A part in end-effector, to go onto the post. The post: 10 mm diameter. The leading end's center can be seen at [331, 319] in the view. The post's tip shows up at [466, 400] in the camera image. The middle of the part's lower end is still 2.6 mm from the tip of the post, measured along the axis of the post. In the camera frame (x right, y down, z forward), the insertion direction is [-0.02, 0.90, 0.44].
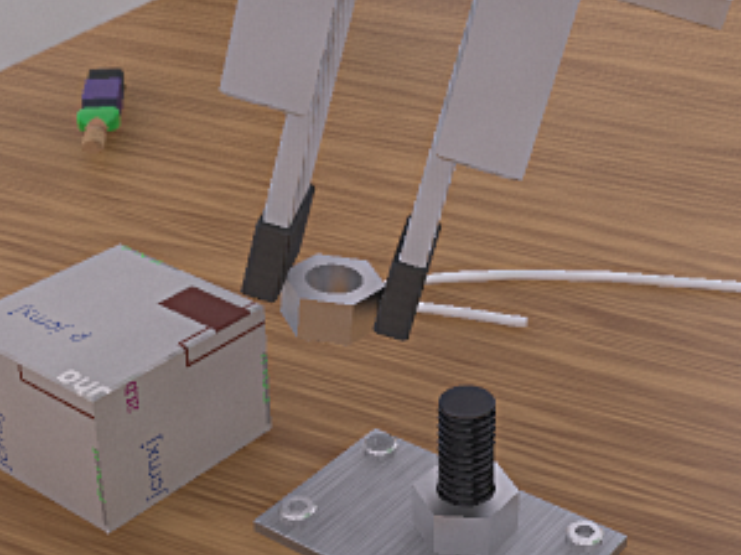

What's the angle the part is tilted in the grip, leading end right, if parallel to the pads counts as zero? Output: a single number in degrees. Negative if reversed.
+9
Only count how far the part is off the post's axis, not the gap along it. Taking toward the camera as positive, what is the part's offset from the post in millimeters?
-23 mm
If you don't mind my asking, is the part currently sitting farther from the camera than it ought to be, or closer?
farther
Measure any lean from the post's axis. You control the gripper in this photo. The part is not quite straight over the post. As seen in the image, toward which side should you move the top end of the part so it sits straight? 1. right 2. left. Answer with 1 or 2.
2
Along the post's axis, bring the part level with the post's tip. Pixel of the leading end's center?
[331, 332]
